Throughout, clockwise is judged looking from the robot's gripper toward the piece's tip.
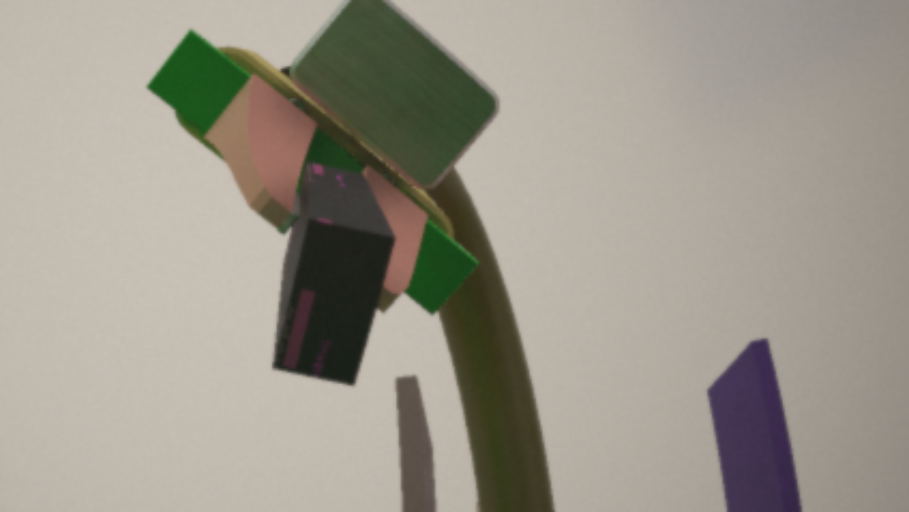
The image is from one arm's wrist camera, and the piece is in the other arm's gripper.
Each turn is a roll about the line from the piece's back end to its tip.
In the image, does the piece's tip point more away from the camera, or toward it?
toward
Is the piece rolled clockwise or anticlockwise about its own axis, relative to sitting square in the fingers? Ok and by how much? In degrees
clockwise, 26°
